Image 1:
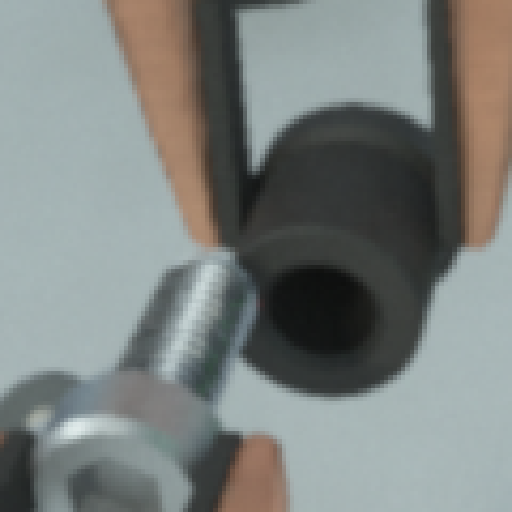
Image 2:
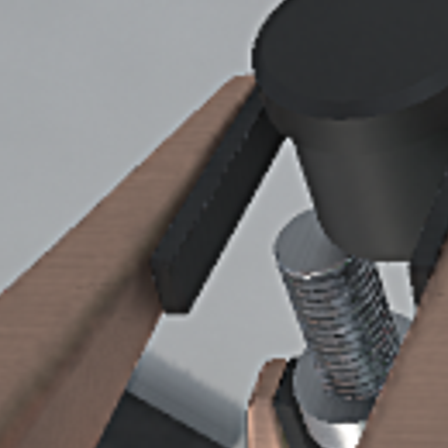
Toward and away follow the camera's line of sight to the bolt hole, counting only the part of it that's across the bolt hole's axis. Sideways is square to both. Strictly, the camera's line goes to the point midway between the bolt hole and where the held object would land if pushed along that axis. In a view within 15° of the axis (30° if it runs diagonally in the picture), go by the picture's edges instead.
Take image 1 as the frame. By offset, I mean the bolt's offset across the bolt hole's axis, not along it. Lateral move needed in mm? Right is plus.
10.8 mm
